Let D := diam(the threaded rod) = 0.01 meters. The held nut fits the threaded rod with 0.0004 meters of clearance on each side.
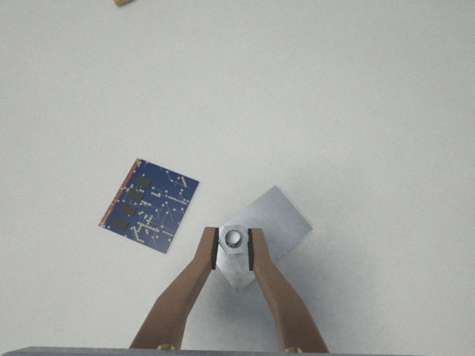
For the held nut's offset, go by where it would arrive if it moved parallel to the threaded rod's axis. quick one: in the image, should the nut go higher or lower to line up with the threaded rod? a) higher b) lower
a
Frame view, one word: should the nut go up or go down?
up
